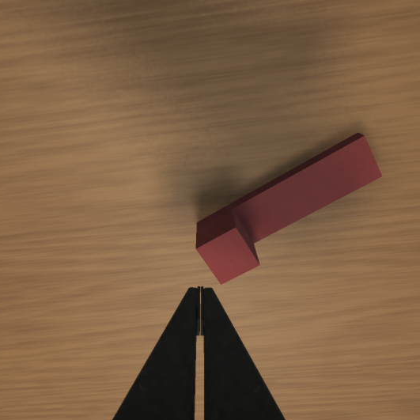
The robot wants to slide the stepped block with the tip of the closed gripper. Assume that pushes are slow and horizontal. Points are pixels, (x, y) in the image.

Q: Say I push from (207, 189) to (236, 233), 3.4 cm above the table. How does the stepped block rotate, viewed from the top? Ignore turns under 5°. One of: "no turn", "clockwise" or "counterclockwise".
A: counterclockwise
